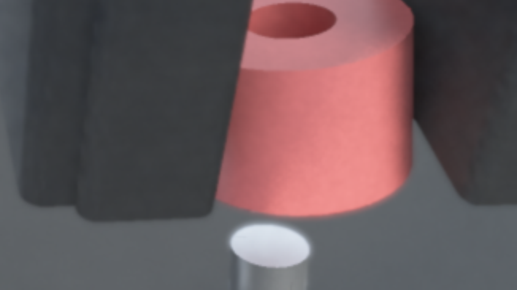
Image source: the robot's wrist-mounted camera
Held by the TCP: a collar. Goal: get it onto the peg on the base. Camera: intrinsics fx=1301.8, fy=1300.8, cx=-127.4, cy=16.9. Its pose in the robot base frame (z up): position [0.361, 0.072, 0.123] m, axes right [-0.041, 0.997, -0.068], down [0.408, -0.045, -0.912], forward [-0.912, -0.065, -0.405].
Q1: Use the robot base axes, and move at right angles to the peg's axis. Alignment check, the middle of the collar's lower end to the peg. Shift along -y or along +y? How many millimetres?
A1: 1.7 mm -y

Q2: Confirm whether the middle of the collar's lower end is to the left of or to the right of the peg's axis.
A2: Right

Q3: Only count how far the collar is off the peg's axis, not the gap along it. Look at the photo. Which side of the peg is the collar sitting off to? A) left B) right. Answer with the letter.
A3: B

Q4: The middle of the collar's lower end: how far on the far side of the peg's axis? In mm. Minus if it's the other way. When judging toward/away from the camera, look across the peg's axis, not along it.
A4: 0.6

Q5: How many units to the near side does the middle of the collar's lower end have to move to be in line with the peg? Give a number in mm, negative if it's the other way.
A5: 0.6

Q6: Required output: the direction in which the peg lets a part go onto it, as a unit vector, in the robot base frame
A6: [0.00, 0.00, -1.00]

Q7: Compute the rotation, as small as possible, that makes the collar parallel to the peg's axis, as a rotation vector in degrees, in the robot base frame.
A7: [-5, 1, 0]

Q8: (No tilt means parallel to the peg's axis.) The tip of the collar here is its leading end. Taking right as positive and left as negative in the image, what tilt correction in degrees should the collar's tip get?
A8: -5.3°

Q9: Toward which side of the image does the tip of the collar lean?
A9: Right

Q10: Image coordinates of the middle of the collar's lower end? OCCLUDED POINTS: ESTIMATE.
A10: (294, 159)

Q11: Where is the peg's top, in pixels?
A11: (269, 245)

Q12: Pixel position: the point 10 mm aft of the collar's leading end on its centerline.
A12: (290, 53)

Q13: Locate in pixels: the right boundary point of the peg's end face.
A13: (309, 250)

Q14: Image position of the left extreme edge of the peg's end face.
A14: (230, 241)

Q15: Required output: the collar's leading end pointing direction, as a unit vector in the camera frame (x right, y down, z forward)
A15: [0.16, 0.91, 0.38]

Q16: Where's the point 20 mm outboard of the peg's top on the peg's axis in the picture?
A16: (283, 38)

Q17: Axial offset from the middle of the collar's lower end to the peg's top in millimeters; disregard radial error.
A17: 8.5 mm

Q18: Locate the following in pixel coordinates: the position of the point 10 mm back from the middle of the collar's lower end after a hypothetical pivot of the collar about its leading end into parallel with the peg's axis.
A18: (302, 53)

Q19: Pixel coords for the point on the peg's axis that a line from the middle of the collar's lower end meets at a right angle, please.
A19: (275, 161)

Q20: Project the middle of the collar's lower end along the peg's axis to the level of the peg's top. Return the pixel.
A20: (288, 243)

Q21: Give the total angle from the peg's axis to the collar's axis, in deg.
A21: 5.3
